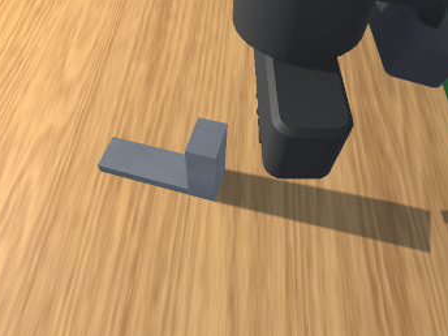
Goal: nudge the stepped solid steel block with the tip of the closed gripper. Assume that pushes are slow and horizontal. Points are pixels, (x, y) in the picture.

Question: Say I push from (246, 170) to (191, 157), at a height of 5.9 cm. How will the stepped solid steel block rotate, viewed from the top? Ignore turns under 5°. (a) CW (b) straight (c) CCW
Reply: a
